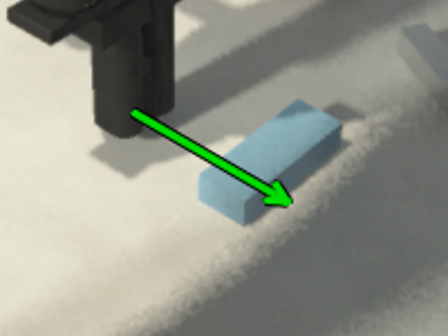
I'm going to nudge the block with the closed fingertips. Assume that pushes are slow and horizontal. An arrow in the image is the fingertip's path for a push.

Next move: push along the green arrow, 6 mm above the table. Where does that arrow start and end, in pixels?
From (134, 113) to (286, 201)

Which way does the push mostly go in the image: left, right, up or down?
right

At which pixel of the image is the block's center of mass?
(271, 160)

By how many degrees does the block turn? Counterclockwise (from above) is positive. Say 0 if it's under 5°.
59
